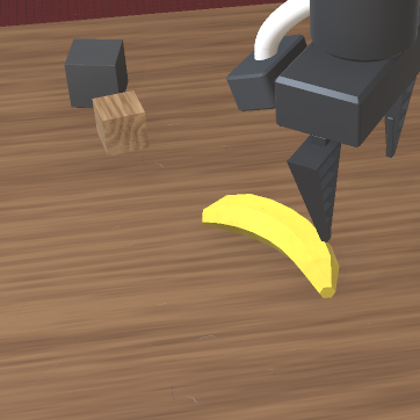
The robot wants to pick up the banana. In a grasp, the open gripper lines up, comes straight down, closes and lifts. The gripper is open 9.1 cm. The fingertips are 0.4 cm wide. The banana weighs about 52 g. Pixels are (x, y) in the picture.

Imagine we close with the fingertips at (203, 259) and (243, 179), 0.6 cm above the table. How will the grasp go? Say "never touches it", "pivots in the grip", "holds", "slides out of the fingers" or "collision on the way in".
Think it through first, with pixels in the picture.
Way in: clear.
The fingers overlap it by 1.5 cm from their tips.
Width at the pads: 2.3 cm
Once gripped, the pads press on it head-on.
Weight: about 52 g
Center of mass: (279, 233), 4.6 cm horizontally from the middle of where it's gripped
The pads can hold that.
Answer: holds
